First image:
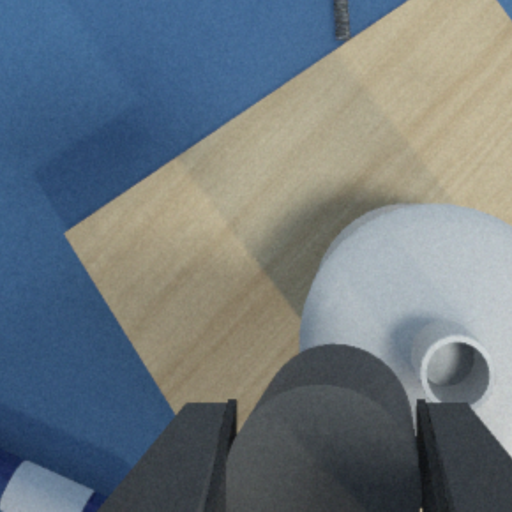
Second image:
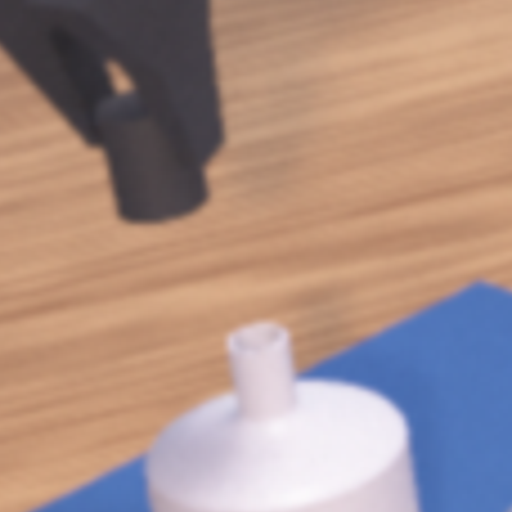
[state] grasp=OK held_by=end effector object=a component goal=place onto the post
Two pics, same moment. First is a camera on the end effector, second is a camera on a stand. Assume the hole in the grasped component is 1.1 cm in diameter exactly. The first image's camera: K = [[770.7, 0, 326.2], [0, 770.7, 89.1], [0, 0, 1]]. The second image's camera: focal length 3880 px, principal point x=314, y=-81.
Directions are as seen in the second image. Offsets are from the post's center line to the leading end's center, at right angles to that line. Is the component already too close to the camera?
No
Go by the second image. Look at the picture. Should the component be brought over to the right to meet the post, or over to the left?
right
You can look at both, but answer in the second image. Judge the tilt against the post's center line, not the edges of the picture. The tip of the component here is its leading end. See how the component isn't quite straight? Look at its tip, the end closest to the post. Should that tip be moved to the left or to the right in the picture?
Left
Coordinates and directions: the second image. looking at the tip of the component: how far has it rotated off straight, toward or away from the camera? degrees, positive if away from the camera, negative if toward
-2.0°
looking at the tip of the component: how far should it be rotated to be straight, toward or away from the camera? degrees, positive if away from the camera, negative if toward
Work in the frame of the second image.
+2.0°
